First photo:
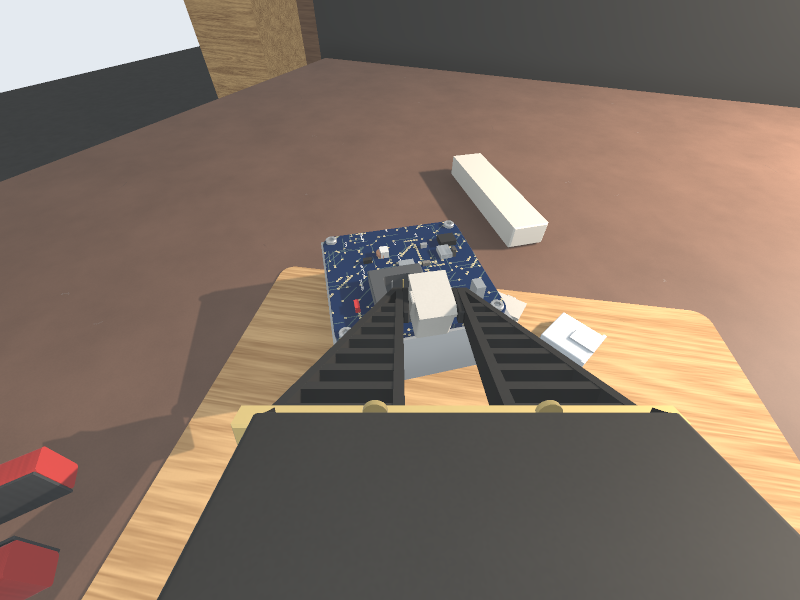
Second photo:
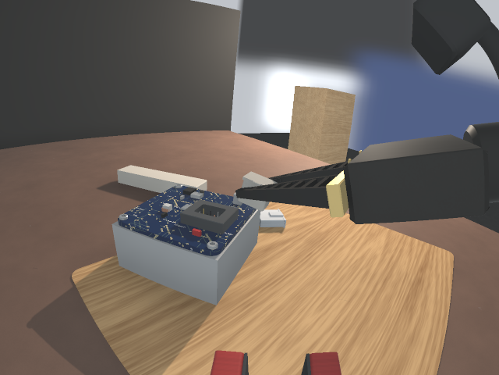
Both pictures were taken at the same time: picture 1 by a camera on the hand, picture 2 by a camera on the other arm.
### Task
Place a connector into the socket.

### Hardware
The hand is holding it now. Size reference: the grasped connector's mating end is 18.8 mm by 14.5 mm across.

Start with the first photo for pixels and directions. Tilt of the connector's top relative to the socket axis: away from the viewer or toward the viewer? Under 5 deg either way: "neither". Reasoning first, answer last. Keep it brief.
If it were straight, the connector would be seen about 41° from end-on
It's seen about 30° from end-on
Its top leans 41 - 30 = 11° toward the viewer, so its lower end points away from the viewer
Answer: Toward

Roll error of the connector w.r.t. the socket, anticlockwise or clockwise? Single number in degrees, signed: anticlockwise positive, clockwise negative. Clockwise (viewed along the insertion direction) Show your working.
Across its lower end, its midline runs from (410, 318) to (443, 313)
Matched to the socket, that would run from (410, 319) to (443, 313)
So it's rolled about 2° clockwise
Answer: -2

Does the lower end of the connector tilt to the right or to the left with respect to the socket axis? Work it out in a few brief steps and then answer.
Lower end at (427, 316)
10 mm back along its center line: (430, 304)
If it were straight, that would be at (428, 300)
The difference has a component of 1.6 px to the right
At about 2.51 px/mm, that's 1.6 / 2.51 = 0.6 mm
Its top leans asin(0.6 / 10) = 3° that way, so its lower end points to the left
Answer: Left

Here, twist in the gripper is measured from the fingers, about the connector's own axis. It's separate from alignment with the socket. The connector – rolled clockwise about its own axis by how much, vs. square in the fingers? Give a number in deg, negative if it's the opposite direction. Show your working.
Across its lower end, its midline runs from (410, 318) to (443, 313)
Square in the fingers, that would run from (410, 315) to (444, 316)
So it's rolled about 11° anticlockwise
Answer: -11

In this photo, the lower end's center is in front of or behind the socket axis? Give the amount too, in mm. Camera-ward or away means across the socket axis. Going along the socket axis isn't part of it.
28.1 mm in front

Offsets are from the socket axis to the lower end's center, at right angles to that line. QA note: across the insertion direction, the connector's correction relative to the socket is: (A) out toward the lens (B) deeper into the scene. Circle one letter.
B
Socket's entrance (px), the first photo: (401, 287)
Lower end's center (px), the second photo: (253, 202)
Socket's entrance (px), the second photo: (210, 210)
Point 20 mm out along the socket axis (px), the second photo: (211, 184)
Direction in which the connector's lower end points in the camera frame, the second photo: [-0.28, 0.88, 0.39]
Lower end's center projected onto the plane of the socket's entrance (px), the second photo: (251, 217)
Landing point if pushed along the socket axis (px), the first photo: (425, 332)

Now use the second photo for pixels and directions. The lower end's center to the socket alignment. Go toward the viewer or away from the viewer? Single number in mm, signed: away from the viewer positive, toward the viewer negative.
7.3

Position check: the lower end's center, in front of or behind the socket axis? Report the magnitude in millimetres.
7.3 mm in front
